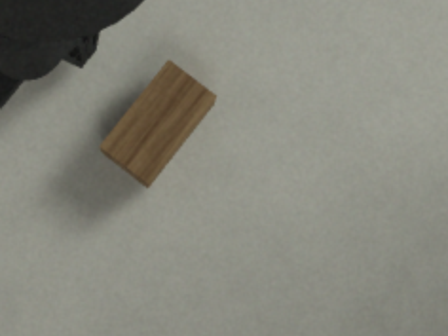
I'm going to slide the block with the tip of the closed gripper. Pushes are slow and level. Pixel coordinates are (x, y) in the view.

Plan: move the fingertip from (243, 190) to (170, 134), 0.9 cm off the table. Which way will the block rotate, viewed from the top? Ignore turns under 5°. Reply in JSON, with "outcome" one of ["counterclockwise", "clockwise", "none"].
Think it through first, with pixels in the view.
In the view, it goes mostly left.
The center of mass is at (158, 124).
The push's line passes through the center of mass.
Pushing left, through the center of mass, slides it with almost no turn.
Answer: {"outcome": "none"}
